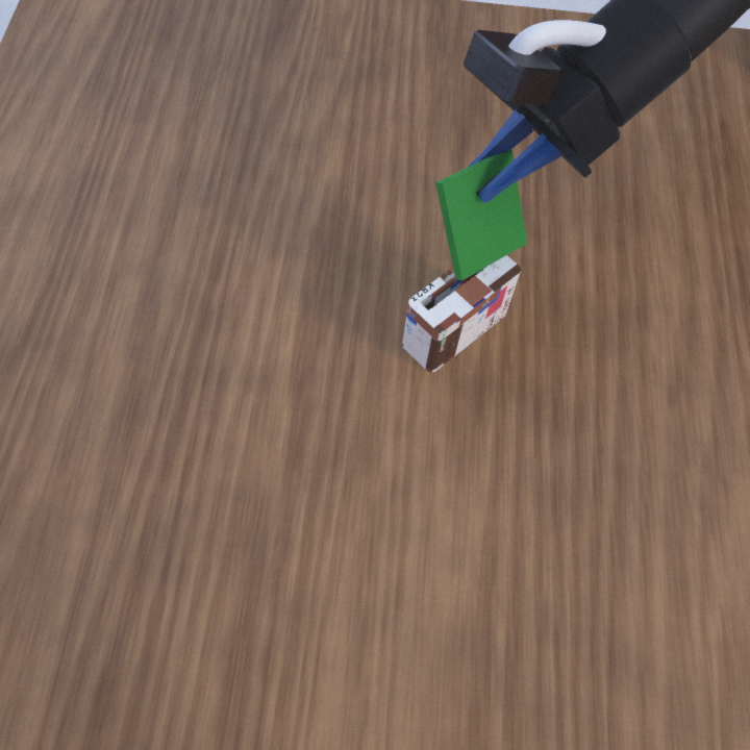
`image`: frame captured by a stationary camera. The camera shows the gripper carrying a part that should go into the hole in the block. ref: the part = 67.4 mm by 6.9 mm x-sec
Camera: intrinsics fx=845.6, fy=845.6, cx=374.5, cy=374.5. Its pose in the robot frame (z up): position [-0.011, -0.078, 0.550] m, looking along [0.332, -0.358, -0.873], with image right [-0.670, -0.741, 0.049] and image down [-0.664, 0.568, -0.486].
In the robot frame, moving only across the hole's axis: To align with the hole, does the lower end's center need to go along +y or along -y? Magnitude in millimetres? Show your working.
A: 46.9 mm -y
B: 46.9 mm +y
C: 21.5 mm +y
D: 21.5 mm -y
Move right ≈ -19.5 mm, along [-0.84, -0.54, 0.00]
Move farther from the camera ≈ -13.1 mm, along [0.54, -0.84, 0.00]
y: -19.5 × -0.54 + -13.1 × -0.84 = 21.5 mm
Answer: C
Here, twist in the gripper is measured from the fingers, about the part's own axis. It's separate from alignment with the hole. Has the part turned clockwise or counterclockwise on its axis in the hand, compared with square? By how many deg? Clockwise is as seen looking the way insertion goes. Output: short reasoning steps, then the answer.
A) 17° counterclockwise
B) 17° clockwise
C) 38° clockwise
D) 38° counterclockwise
Across its lower end, its midline runs from (459, 280) to (524, 243)
Square in the fingers, that would run from (450, 277) to (533, 245)
So it's rolled about 17° counterclockwise
Answer: A
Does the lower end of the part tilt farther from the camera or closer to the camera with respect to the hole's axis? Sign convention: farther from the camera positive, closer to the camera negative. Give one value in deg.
-29
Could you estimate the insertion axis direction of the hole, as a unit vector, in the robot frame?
[0.00, 0.00, -1.00]
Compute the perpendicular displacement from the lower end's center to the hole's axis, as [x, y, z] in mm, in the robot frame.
[9.2, 21.6, 0.0]
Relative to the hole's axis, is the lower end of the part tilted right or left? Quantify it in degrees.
right, 24°
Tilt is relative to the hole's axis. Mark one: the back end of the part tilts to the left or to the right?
left
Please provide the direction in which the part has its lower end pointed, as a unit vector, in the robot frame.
[-0.58, 0.16, -0.80]
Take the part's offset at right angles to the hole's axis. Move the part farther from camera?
No
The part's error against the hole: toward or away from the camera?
Away
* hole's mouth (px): (459, 279)
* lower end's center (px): (492, 261)
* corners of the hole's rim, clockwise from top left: (419, 301), (488, 251), (497, 258), (428, 310)
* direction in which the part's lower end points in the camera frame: [0.23, 0.86, 0.45]
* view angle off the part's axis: 69°
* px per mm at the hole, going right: 1.4
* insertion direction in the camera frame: [-0.05, 0.49, 0.87]
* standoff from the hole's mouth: 13.3 mm
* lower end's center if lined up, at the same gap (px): (461, 268)
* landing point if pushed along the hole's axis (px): (489, 272)
